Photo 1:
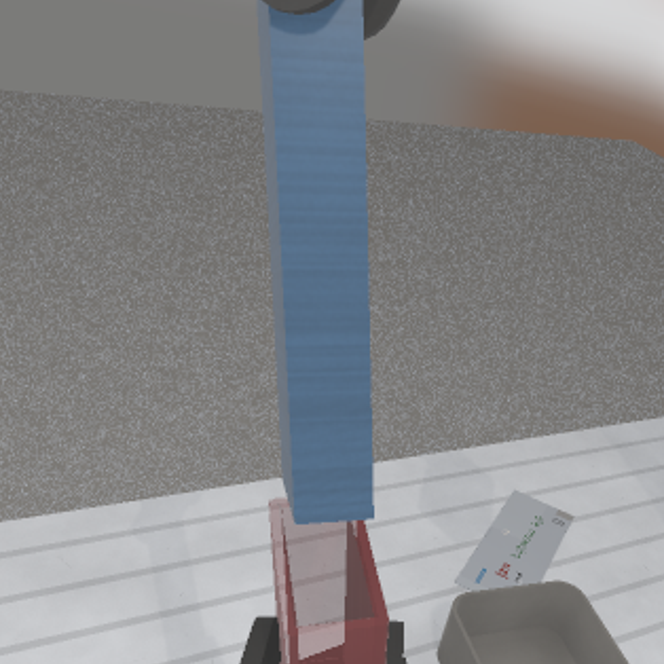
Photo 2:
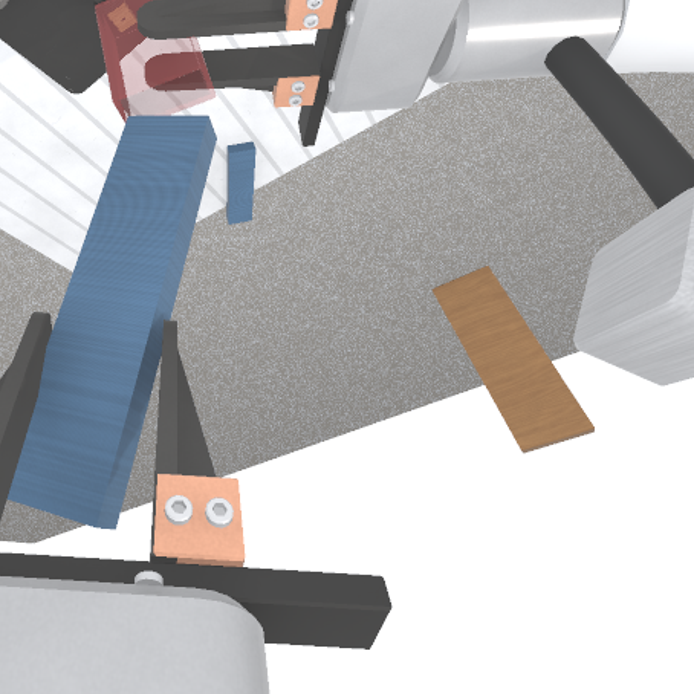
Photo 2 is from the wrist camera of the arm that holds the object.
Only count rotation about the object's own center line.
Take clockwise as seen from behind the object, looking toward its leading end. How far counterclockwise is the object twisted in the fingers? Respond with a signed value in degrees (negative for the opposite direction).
20
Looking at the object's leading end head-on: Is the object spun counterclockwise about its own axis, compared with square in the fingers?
no
